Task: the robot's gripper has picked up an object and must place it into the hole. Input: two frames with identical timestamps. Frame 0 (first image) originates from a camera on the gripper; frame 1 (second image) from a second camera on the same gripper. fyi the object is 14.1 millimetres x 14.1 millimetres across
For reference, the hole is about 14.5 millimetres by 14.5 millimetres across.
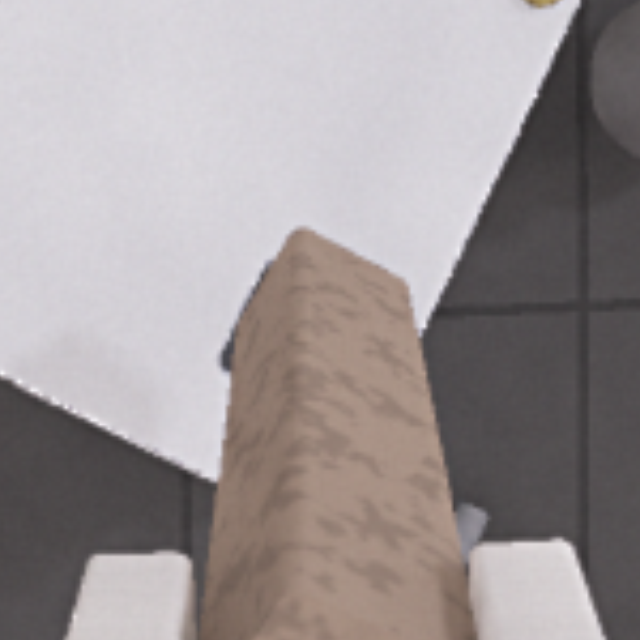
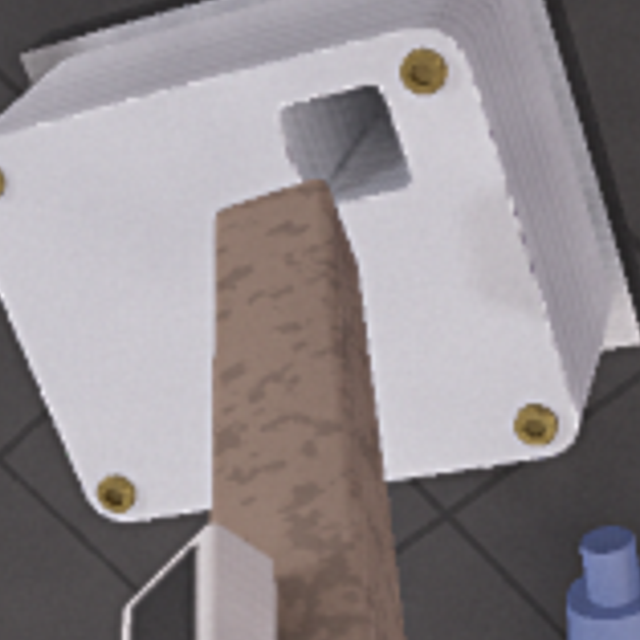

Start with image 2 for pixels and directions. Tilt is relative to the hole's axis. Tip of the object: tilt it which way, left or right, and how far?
17° to the right

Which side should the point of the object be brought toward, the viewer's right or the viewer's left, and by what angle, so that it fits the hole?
The viewer's right, 17°

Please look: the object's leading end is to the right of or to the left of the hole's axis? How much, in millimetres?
Left, 2 mm

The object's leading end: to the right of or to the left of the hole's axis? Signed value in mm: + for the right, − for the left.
-2

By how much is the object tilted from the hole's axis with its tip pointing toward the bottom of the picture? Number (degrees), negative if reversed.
-1

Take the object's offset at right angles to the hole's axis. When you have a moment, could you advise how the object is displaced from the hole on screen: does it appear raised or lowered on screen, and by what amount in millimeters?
Lowered, 5 mm

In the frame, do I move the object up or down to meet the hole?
up
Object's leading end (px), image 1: x=322, y=310
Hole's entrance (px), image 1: x=298, y=338
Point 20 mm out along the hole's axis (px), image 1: x=342, y=355
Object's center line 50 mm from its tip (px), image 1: x=328, y=474
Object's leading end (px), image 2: x=287, y=243
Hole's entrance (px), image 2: x=344, y=148
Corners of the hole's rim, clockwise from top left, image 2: x=273, y=108, x=379, y=83, x=414, y=188, x=310, y=210
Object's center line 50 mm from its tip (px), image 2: x=300, y=470
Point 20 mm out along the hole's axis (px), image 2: x=301, y=208
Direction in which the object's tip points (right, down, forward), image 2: [0.00, -0.62, 0.79]
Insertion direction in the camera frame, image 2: [0.30, -0.58, 0.76]
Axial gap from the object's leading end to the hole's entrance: 20 mm
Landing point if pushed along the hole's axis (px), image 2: x=329, y=182
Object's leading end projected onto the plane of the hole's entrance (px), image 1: x=280, y=296
